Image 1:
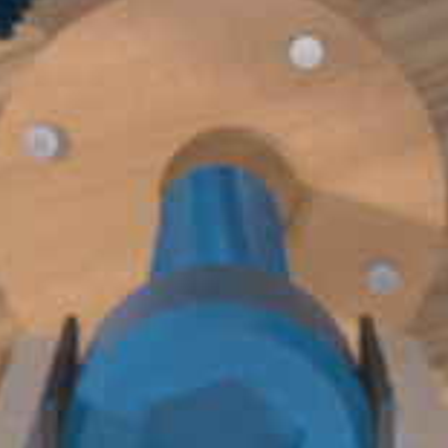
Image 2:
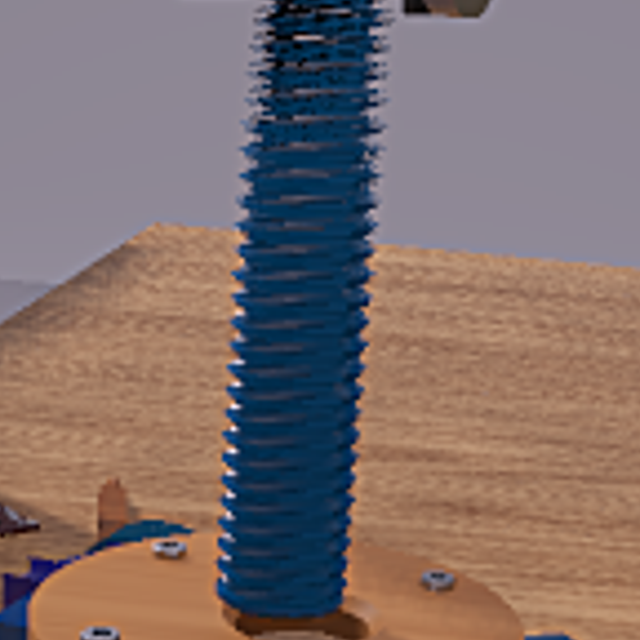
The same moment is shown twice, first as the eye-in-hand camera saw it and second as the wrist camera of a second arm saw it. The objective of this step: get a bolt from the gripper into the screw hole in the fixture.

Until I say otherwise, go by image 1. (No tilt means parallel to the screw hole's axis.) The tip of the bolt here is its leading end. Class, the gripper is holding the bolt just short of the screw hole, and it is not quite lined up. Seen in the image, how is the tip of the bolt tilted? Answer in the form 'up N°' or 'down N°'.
down 2.5°
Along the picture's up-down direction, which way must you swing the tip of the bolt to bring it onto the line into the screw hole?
Upward
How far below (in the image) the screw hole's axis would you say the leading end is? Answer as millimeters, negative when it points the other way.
3.0
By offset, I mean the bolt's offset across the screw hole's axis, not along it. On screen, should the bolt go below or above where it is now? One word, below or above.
above
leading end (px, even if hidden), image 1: (219, 222)
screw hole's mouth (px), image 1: (234, 200)
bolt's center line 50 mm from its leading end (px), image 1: (219, 307)
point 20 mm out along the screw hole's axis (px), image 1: (236, 233)
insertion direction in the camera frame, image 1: [0.00, -0.21, 0.98]
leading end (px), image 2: (280, 599)
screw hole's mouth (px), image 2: (303, 615)
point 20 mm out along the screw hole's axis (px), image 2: (310, 487)
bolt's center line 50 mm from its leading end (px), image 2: (305, 253)
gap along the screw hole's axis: 2.9 mm
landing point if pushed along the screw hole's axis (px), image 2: (279, 617)
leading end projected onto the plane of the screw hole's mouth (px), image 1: (219, 217)
